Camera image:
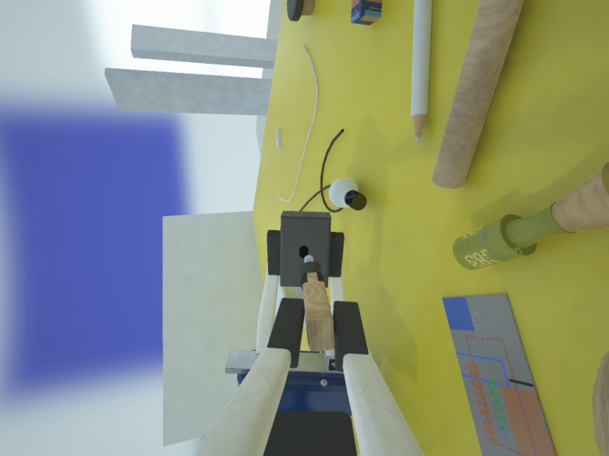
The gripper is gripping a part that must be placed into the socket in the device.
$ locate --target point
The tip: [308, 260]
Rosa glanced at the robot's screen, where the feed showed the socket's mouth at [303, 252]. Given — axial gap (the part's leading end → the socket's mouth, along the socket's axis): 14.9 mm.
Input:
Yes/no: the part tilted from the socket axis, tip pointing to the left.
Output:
yes
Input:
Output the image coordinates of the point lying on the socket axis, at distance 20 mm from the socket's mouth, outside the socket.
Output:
[303, 264]
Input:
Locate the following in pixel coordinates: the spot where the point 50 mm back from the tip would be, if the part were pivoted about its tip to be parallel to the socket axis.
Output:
[308, 306]
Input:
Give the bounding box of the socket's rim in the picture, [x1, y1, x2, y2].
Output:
[299, 245, 308, 258]
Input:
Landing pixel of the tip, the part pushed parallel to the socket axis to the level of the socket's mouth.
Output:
[309, 252]
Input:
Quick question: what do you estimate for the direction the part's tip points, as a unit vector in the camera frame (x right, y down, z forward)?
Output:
[-0.04, -0.23, 0.97]
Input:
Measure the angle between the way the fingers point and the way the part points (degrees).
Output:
6 degrees
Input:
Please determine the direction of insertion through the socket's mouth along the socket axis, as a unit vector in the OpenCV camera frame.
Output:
[0.02, -0.24, 0.97]
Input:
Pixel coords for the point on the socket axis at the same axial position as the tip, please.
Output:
[303, 260]
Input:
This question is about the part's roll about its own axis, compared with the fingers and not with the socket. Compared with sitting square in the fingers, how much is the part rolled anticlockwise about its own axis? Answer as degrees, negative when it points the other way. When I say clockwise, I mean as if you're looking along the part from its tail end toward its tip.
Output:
+7
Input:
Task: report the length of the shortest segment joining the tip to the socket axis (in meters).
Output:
0.0031 m
